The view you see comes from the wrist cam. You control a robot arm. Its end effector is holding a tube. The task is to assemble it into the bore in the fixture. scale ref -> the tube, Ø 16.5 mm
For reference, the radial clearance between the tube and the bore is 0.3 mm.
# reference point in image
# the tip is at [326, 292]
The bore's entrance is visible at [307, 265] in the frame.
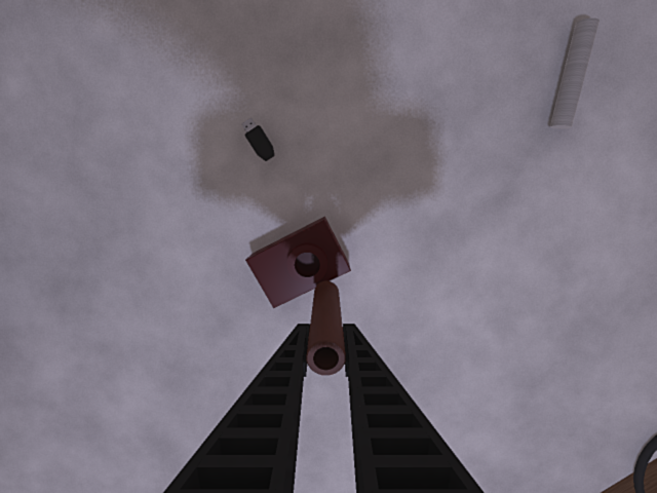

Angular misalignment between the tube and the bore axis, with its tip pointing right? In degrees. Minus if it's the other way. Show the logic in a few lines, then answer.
Tip at [326, 292]
50 mm back along its center line: [326, 327]
If it were straight, that would be at [325, 327]
The difference has a component of 0.3 px right
At about 1.99 px/mm, that's 0.3 / 1.99 = 0.2 mm
Its rear end leans asin(0.2 / 50) = 0° that way
So: 0
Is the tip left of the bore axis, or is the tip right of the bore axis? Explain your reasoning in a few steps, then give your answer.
Tip at [326, 292], bore at [307, 265]
Gap along the axis ≈ 4.9 mm
Pushed straight in, it lands at [326, 290]
Its miss has a component of 22.2 px right
Scale that way ≈ 1.5 px/mm
Offset = 22.2 / 1.5 = 14.8 mm
So: right
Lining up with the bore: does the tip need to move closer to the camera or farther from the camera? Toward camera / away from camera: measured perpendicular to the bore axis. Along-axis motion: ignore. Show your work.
Tip at [326, 292], bore at [307, 265]
Gap along the axis ≈ 4.9 mm
Pushed straight in, it lands at [326, 290]
Its miss has a component of 22.9 px farther from the camera
Scale that way ≈ 1.44 px/mm
Offset = 22.9 / 1.44 = 15.9 mm
So: closer
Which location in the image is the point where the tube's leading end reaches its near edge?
[328, 280]
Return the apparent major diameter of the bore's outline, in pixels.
26
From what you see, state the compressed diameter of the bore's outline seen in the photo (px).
25
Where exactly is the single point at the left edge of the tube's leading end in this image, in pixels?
[314, 291]
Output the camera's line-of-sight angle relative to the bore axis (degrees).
16
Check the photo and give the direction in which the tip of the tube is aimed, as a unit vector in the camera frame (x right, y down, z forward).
[0.00, -0.21, 0.98]
